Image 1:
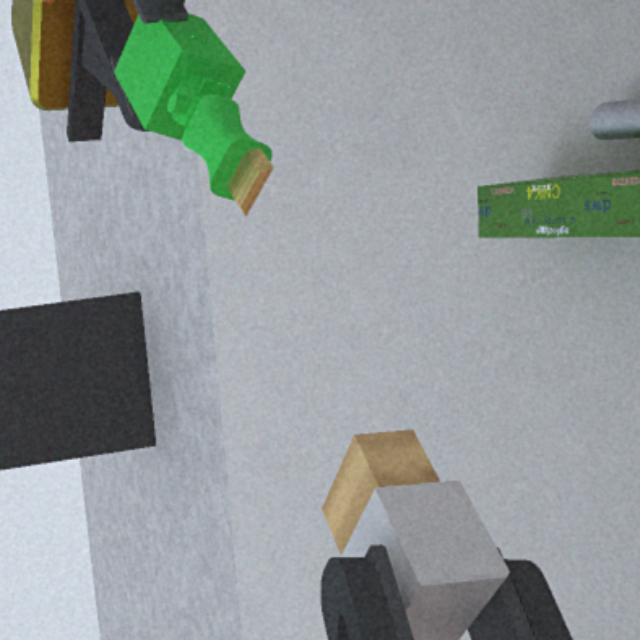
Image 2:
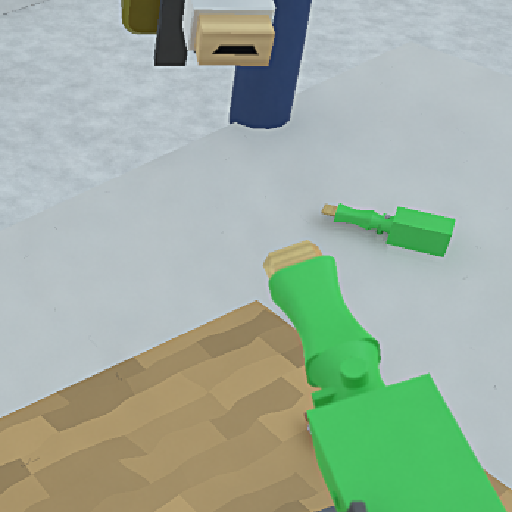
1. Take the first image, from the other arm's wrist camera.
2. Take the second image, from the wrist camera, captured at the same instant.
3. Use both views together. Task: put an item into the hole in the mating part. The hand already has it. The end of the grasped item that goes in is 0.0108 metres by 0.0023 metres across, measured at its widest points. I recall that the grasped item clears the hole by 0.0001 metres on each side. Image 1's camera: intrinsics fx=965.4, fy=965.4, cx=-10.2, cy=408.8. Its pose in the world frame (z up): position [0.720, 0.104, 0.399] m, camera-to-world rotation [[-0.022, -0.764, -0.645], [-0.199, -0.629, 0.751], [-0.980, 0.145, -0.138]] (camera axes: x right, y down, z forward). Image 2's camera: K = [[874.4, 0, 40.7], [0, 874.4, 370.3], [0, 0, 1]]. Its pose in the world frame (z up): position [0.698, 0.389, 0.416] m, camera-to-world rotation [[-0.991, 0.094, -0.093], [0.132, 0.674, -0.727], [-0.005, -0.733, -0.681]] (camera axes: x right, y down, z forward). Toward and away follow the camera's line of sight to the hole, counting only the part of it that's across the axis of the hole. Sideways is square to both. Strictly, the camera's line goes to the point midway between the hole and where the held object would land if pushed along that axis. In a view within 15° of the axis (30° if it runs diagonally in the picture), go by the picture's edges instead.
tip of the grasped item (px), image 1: [254, 191]
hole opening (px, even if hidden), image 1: [365, 470]
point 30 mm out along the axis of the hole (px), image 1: [296, 324]
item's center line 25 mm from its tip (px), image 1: [216, 134]
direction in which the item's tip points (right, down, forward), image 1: [0.11, 0.65, -0.75]
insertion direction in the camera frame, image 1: [0.11, 0.74, -0.66]
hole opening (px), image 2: [236, 49]
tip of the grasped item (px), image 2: [288, 250]
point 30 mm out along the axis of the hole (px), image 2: [254, 118]
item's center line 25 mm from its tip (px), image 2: [333, 343]
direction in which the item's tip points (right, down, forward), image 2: [-0.12, -0.74, 0.66]
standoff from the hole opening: 68 mm
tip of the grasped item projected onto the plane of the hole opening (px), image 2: [239, 68]
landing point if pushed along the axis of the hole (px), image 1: [394, 475]
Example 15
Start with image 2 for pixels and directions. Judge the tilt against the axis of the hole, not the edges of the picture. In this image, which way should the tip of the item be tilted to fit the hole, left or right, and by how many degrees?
Right, 7 degrees
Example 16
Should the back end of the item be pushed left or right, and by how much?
Left, 7°
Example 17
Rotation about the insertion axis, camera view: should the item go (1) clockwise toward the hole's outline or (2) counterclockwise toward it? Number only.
1
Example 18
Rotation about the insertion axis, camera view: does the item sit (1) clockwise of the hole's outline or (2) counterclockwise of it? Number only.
2
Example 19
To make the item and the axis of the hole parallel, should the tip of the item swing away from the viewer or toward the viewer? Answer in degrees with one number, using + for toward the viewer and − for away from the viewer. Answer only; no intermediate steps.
-3
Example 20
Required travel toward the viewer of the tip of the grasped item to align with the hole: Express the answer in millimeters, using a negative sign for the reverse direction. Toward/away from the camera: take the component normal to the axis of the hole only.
5
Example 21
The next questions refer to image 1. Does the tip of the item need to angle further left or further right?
Further left
